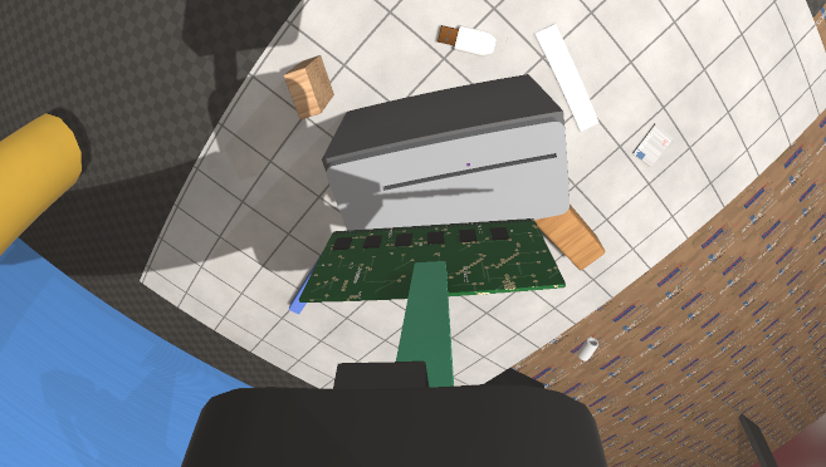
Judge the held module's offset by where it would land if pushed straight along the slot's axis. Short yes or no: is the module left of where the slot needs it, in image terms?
Yes

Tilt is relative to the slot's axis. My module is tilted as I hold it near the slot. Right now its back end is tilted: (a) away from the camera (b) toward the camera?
b

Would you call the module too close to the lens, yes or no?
No

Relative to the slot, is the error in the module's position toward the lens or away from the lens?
Away from the lens

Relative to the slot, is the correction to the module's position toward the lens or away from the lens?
Toward the lens

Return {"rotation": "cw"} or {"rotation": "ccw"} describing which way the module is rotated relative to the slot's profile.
{"rotation": "cw"}

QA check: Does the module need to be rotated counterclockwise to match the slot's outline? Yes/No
Yes
